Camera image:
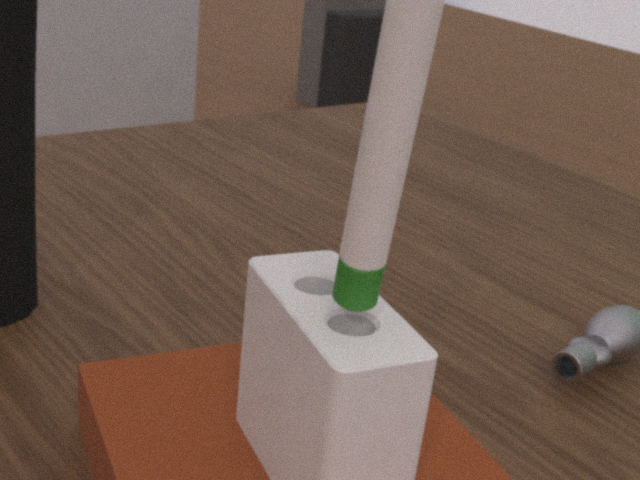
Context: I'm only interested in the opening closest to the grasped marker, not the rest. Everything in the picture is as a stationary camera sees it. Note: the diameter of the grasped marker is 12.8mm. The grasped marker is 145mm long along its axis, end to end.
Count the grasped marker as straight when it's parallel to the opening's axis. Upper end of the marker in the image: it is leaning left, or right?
right

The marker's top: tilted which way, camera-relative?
Toward the camera.

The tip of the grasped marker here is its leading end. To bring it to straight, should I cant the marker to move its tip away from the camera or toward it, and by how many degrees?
Tip toward the camera, 8°
